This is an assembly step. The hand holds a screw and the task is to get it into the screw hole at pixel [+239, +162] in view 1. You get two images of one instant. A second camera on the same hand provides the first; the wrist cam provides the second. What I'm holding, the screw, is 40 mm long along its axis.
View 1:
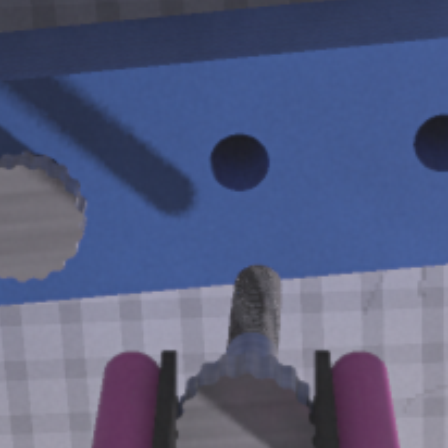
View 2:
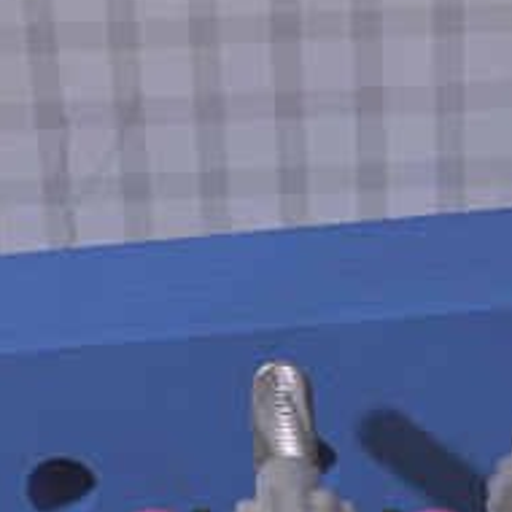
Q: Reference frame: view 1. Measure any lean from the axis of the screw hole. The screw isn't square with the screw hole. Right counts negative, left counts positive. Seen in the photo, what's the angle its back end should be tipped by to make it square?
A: -2°

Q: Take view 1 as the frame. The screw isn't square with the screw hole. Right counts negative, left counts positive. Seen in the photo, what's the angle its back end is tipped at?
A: 2°

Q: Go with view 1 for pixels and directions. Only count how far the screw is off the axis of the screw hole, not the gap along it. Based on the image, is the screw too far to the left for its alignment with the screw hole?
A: No

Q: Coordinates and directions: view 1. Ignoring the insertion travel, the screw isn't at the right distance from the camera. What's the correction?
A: Bring it closer to the camera.

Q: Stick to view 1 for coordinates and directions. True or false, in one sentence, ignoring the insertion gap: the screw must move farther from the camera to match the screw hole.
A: False, it must not move farther from the camera.
